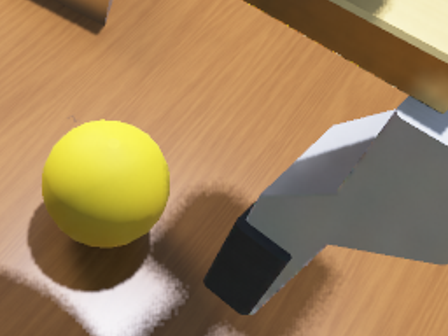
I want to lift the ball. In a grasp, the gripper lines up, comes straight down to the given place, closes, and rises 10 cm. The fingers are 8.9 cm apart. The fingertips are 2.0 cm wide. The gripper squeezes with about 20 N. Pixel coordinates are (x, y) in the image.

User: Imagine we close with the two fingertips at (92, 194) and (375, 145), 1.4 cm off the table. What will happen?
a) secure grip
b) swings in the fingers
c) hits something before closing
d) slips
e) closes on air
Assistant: c
